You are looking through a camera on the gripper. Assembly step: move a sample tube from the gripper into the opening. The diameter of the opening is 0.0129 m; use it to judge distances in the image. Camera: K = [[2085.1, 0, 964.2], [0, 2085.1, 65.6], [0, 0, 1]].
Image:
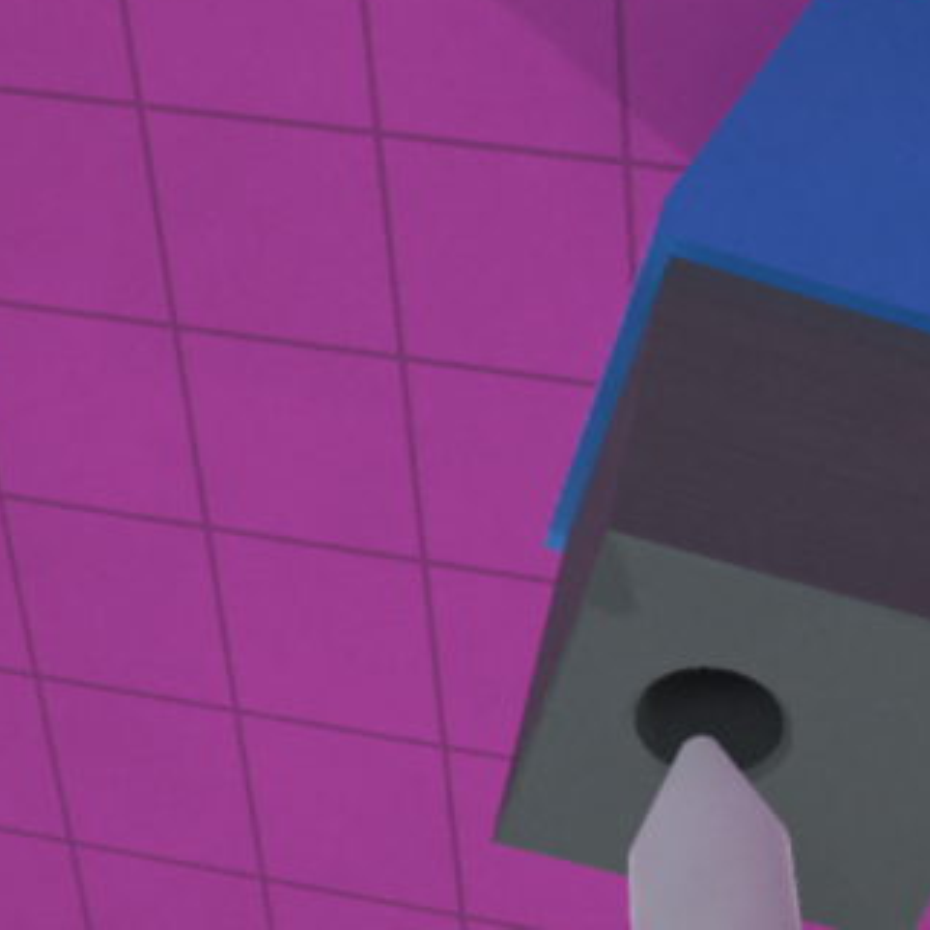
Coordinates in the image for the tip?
(699, 750)

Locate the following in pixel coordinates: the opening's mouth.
(707, 729)

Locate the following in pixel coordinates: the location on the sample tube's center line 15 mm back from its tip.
(713, 899)

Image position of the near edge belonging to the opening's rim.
(715, 675)

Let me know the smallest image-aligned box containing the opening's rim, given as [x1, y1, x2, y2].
[632, 674, 782, 783]

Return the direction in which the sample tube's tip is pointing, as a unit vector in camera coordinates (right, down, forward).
[-0.18, -0.45, 0.88]

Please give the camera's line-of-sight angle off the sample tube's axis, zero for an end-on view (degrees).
45°

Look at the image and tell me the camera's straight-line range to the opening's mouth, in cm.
18.9 cm

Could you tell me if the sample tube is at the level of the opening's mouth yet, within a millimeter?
no

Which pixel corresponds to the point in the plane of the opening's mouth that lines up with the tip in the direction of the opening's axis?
(711, 668)

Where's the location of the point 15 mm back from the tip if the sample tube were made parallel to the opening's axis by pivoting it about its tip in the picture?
(677, 906)

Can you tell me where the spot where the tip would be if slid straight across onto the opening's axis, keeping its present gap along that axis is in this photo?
(695, 813)

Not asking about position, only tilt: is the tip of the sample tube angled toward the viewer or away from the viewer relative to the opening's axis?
away

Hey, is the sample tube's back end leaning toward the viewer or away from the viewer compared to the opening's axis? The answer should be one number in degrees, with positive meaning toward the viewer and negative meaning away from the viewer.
3

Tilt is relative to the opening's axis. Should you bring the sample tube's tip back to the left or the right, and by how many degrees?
The right, 10°

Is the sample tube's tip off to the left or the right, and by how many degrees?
The left, 10°

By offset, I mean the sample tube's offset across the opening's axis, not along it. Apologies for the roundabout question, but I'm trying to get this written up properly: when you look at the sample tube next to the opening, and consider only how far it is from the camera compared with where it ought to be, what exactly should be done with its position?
Move it farther from the camera
